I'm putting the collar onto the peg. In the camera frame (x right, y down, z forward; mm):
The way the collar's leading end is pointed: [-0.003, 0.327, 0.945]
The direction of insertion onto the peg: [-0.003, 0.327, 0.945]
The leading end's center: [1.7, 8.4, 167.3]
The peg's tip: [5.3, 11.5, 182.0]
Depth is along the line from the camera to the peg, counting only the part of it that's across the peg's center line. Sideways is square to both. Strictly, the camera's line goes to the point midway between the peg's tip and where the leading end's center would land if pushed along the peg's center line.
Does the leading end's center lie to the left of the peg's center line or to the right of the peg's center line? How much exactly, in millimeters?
left, 3.5 mm
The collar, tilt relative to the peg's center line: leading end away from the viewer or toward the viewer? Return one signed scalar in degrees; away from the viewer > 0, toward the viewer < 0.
0.0
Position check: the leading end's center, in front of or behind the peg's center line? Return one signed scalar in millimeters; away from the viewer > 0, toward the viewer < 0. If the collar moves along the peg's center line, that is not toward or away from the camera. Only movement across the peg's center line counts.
-2.2
